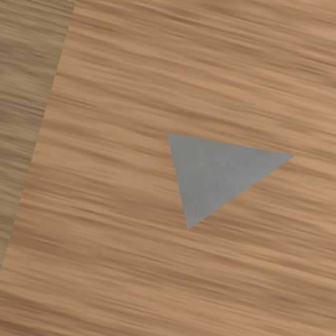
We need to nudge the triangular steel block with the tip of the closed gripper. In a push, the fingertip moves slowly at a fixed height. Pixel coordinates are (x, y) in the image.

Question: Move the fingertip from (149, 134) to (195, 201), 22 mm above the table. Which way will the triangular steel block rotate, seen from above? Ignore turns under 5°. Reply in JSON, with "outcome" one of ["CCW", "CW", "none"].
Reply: {"outcome": "CCW"}
